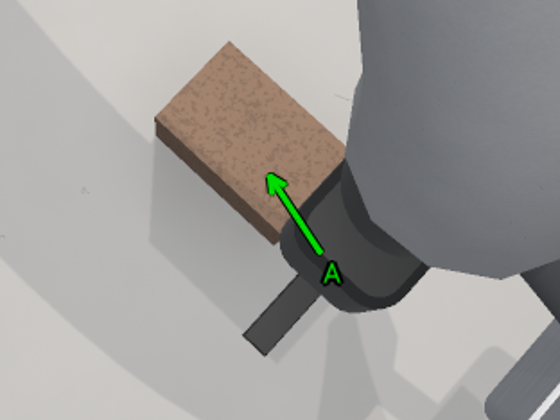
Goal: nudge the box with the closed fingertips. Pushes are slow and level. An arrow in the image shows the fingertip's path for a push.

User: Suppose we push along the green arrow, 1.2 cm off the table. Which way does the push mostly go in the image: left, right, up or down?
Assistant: up

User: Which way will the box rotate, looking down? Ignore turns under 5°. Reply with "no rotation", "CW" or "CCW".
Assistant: no rotation
